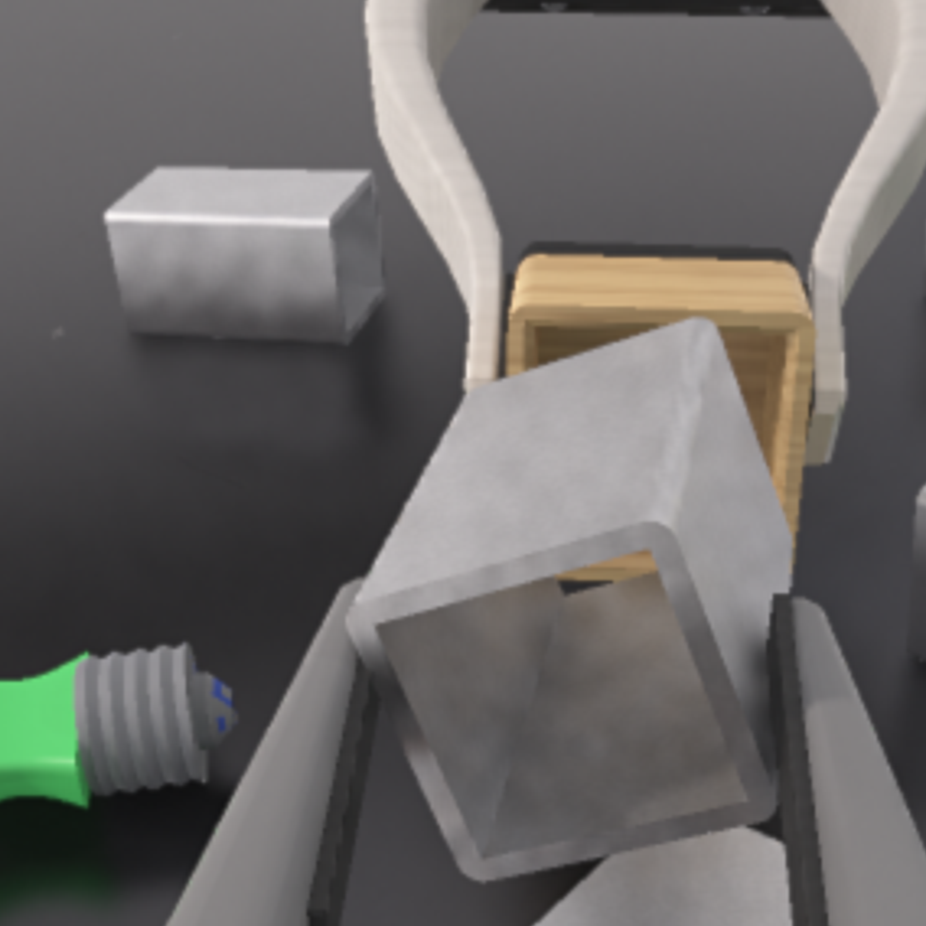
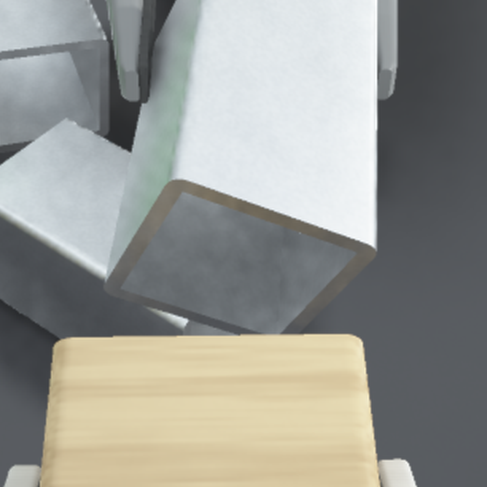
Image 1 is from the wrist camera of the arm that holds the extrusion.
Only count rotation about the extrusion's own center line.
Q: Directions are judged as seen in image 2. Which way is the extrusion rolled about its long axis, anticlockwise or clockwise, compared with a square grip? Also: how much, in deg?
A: clockwise, 23°

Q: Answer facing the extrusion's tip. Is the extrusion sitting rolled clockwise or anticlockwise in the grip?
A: clockwise

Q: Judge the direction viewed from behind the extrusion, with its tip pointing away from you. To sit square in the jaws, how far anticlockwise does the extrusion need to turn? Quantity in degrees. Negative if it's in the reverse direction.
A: -23

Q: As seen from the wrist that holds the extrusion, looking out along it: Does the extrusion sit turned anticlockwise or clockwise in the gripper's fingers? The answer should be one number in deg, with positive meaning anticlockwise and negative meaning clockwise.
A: 23
